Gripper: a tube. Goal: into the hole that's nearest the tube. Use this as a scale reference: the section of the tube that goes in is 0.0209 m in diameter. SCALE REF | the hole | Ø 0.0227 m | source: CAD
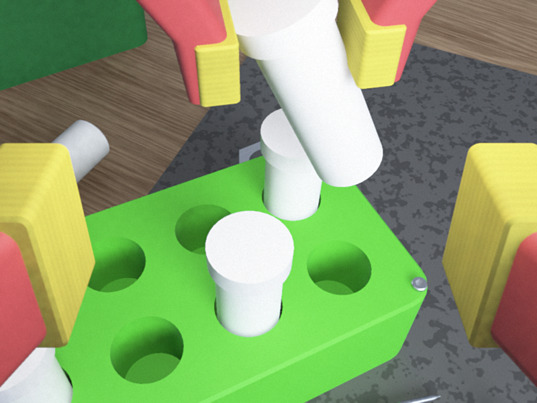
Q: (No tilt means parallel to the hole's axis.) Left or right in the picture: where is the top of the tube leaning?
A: Left
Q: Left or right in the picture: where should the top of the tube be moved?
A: Right
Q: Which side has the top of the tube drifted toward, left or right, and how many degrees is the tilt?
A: Left, 22°
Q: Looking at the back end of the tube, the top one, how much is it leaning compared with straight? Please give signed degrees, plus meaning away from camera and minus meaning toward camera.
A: -10°
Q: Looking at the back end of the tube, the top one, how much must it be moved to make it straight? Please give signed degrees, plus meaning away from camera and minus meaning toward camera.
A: +10°
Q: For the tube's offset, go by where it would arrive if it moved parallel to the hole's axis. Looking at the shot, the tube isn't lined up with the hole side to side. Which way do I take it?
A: Right
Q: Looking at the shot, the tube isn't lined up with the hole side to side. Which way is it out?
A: Left
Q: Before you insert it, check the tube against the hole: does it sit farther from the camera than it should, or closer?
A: Farther
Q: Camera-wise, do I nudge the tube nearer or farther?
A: nearer
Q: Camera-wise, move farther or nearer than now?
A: Nearer
